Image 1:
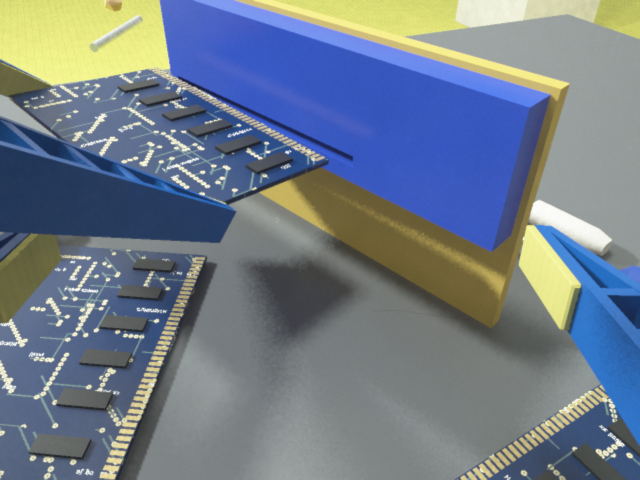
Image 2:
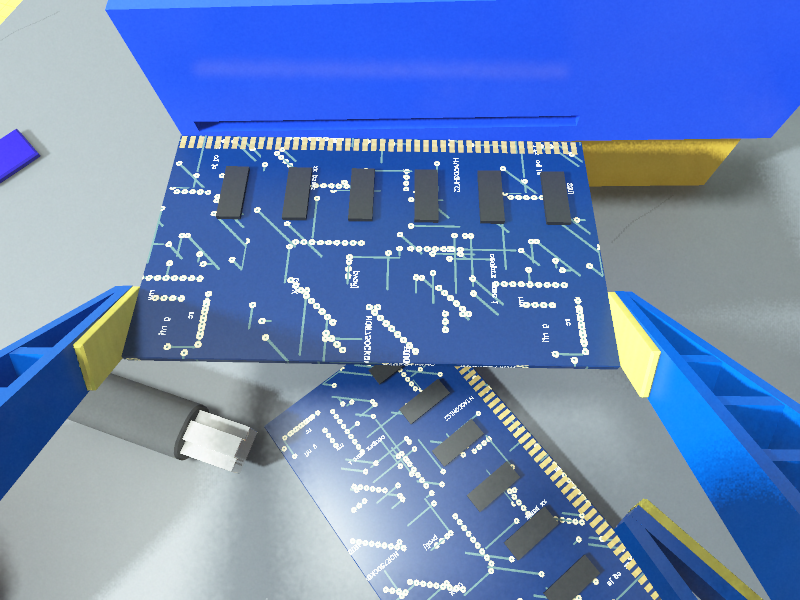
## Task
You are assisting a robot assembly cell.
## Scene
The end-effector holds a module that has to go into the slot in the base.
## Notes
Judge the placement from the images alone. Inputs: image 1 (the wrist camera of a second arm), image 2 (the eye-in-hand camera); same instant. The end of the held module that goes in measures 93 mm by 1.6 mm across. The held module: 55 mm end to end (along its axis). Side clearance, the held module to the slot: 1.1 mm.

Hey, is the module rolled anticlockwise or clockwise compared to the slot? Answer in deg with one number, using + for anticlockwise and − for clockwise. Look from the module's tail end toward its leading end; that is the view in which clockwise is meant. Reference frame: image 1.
-2

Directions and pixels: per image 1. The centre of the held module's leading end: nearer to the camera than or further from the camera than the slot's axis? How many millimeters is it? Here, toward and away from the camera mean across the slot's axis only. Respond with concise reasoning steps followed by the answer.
Image 1: leading end at [231, 109], slot at [253, 115]
Image 2: leading end at [380, 140], slot at [384, 123]
Let g be the gap along the axis, d the offset away from image 1's camera, and s the offset downward in image 1
s ≈ -4.6 mm
In image 1 it looks 6.3 mm out along the axis: 0.82 g + 0.57 d + 0.01 s = 6.3
In image 2 it looks -0.8 mm across the axis (right is positive): -0.82 d + 0.57 s = -0.8
Solving: g = 9.3 mm, d = -2.2 mm
Answer: 2.2 mm nearer

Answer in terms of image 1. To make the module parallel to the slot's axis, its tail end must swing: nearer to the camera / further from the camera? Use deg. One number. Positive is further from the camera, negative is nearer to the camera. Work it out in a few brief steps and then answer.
Leading end at [231, 109]
50 mm back along its center line: [94, 146]
If it were straight, that would be at [97, 159]
The difference has a component of 2.3 px nearer to the camera
At about 1.17 px/mm, that's 2.3 / 1.17 = 2.0 mm
Its tail end leans asin(2.0 / 50) = 2° that way, so its leading end points further from the camera
Answer: 2

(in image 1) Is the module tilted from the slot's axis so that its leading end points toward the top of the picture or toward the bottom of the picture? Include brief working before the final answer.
Leading end at [231, 109]
50 mm back along its center line: [94, 146]
If it were straight, that would be at [97, 159]
The difference has a component of 12.7 px toward the top of the picture
At about 3.59 px/mm, that's 12.7 / 3.59 = 3.5 mm
Its tail end leans asin(3.5 / 50) = 4° that way, so its leading end points toward the bottom of the picture
Answer: down
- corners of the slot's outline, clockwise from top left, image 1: [178, 75], [352, 156], [351, 166], [179, 84]
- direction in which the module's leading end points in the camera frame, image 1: [0.70, -0.36, 0.62]
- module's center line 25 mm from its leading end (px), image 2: [376, 229]
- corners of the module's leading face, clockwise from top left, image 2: [191, 134], [571, 141], [569, 146], [193, 139]
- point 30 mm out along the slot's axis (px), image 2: [381, 229]
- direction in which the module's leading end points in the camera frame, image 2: [0.02, -0.89, 0.46]
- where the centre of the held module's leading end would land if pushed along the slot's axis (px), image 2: [381, 109]
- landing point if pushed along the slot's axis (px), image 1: [252, 101]
